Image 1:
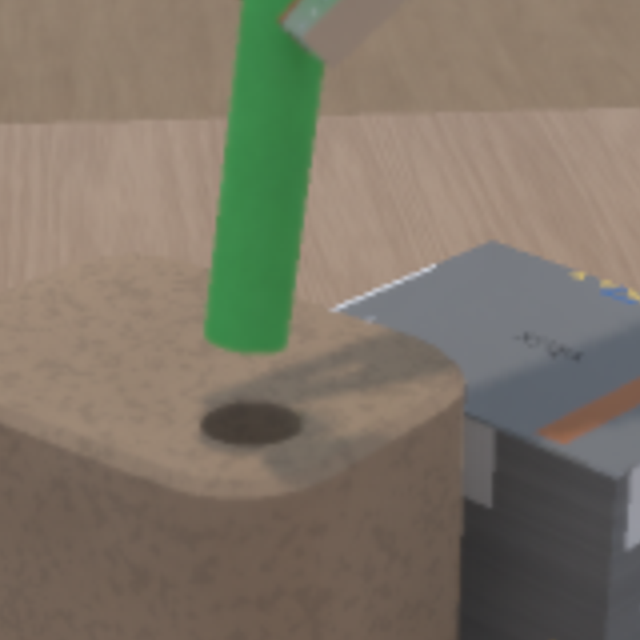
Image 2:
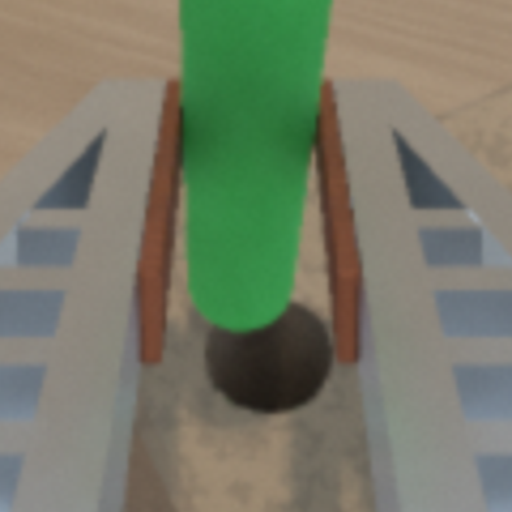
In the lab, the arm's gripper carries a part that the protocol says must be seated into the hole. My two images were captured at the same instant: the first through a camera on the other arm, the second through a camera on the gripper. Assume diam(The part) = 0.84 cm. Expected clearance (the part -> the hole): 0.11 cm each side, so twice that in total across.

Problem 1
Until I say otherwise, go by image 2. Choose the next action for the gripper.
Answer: Swing the part's upper end 8.9° away from the camera, pivoting on its tip. Shift the part 2.3 mm right and 1.5 mm towards the camera. Then push it straight in.
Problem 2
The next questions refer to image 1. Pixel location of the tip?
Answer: (245, 338)
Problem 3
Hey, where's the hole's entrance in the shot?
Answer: (251, 420)
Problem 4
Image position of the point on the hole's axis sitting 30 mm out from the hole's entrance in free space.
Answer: (246, 142)
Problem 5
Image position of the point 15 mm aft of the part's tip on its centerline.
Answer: (263, 194)
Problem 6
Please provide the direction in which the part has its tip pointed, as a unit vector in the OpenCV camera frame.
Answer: [-0.16, 0.90, 0.41]
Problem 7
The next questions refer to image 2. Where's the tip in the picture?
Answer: (240, 278)
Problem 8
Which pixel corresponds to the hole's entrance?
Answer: (269, 351)
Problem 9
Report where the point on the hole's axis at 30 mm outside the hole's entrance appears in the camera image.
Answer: (272, 175)
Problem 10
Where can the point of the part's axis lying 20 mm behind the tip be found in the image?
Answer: (245, 193)
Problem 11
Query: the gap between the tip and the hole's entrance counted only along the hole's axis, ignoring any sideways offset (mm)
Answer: 10.5
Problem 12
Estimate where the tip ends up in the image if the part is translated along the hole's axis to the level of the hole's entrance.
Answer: (241, 334)
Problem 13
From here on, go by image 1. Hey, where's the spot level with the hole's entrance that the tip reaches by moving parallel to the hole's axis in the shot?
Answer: (247, 432)
